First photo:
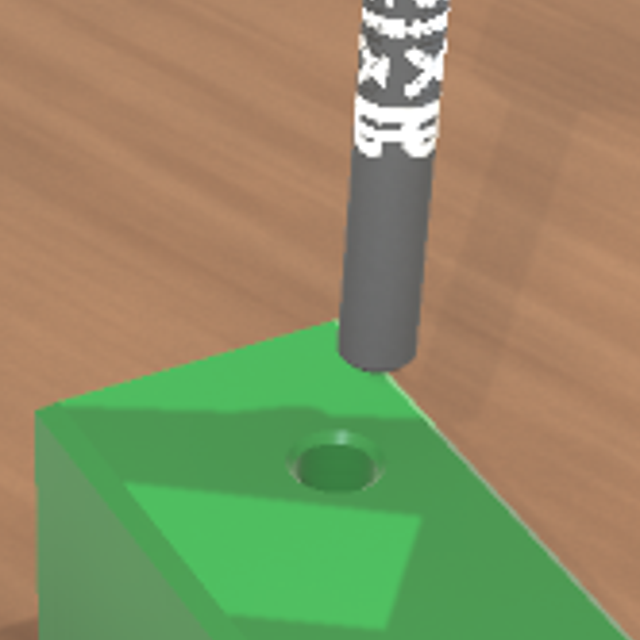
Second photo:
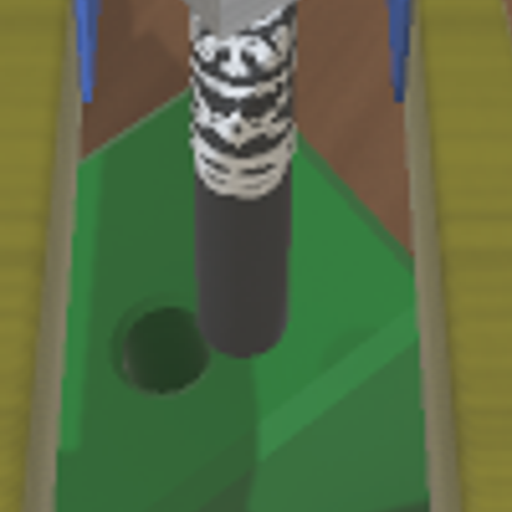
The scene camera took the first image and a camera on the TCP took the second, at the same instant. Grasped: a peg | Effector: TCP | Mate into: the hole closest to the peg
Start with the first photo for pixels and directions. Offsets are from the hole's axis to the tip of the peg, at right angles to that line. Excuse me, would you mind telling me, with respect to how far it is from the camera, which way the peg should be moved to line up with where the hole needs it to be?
Nearer the camera
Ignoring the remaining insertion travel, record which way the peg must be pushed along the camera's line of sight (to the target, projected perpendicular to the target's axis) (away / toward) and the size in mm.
Toward, 7.3 mm
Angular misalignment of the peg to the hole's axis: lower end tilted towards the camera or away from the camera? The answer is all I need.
Towards
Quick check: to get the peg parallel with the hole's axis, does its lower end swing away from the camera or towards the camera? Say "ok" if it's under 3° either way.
Away
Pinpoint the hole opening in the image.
[336, 461]
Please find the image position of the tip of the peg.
[376, 357]
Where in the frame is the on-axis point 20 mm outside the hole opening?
[346, 289]
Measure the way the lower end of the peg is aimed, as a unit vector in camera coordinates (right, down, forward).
[0.00, 0.80, 0.60]
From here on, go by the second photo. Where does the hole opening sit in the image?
[165, 343]
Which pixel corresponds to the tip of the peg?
[242, 319]
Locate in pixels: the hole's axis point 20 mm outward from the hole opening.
[131, 207]
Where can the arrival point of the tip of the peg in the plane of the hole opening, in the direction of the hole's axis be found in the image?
[252, 366]
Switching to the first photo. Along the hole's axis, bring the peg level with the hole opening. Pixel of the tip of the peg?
[372, 417]
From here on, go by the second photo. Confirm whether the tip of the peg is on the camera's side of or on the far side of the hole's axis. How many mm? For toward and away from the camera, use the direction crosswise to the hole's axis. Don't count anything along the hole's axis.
Camera's side, 4.2 mm
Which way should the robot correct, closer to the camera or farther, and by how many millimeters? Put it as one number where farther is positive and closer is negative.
+4.2 mm
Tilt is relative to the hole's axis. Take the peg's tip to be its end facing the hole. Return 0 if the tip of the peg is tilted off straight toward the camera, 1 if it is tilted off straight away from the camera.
1
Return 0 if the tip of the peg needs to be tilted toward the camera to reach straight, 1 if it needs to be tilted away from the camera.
0
